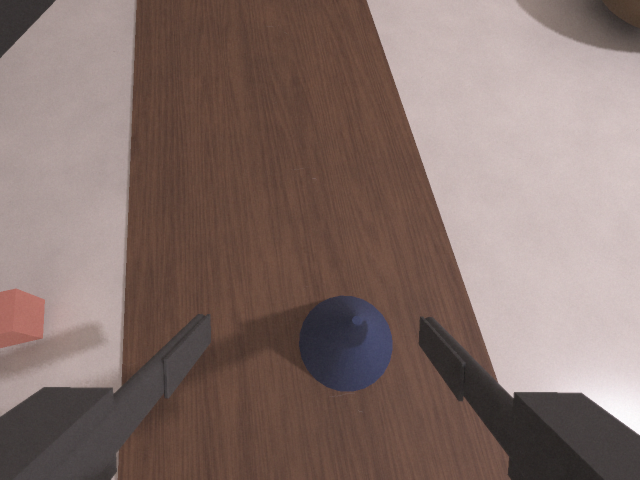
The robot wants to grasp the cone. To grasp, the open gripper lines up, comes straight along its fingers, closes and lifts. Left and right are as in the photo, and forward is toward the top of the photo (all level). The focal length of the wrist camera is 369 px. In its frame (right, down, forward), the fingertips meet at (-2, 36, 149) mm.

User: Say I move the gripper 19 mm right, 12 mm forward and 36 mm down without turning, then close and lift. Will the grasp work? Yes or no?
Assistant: Yes

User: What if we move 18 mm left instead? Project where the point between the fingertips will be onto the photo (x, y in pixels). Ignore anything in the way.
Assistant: (271, 329)

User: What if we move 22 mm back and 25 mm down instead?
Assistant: (314, 391)
